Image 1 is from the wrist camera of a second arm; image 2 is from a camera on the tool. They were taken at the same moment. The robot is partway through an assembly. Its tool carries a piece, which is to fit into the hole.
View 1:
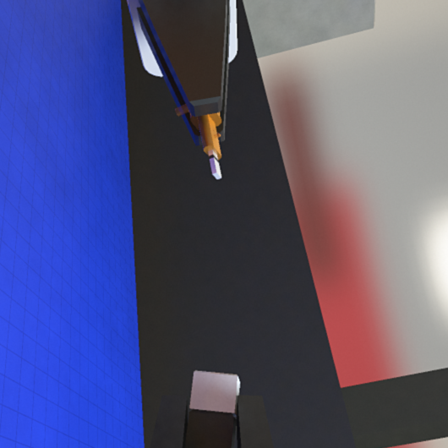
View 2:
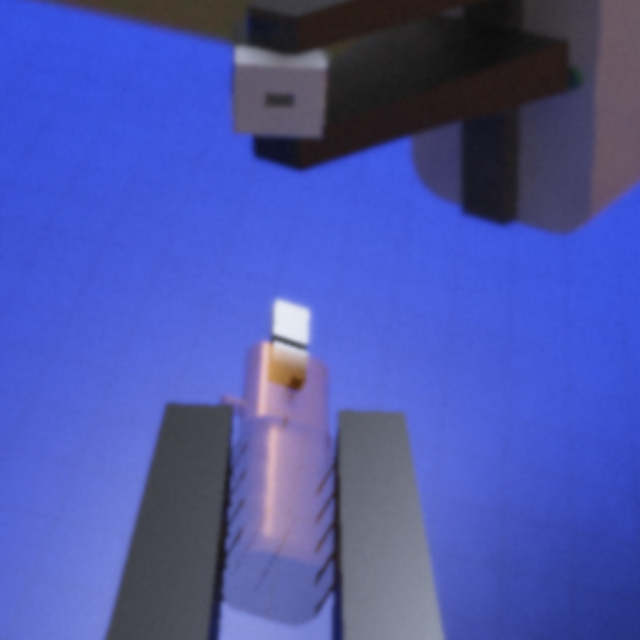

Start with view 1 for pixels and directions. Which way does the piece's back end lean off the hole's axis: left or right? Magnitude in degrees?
15° left
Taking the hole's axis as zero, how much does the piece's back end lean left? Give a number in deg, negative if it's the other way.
15
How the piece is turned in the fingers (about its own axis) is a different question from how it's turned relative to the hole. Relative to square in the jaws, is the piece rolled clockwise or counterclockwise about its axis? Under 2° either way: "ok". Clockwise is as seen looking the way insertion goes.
Clockwise
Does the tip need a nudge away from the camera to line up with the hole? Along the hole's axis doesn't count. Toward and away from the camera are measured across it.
No
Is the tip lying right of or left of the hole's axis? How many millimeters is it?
7 mm left
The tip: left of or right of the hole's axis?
Left
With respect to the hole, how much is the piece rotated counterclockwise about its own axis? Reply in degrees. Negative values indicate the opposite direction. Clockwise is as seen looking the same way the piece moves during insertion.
-19
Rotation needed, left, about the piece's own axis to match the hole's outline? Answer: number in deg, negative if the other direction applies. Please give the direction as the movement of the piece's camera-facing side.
-19
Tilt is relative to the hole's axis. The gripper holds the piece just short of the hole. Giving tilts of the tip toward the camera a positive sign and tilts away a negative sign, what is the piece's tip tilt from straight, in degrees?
+5°
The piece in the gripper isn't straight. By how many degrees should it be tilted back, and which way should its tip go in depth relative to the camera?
5°, tip away from the camera
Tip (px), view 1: (217, 176)
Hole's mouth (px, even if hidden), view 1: (217, 376)
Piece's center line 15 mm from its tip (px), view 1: (209, 139)
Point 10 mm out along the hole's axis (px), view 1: (221, 341)
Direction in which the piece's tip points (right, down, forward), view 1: [0.17, 0.90, -0.41]
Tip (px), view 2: (289, 310)
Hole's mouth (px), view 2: (279, 100)
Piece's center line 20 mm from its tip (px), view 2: (284, 433)
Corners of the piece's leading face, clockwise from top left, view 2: (276, 299), (308, 310), (303, 320), (271, 309)
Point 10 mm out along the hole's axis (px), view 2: (281, 118)
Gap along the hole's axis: 64 mm
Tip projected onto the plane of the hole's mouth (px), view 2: (271, 143)
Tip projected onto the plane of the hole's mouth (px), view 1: (193, 374)
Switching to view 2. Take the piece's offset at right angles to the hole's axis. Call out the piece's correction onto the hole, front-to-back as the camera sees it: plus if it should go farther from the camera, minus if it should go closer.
-7 mm
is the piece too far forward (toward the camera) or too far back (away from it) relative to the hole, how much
too far back, 7 mm
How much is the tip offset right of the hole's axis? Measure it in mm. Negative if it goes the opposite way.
-2
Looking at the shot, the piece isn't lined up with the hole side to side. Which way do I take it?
Right
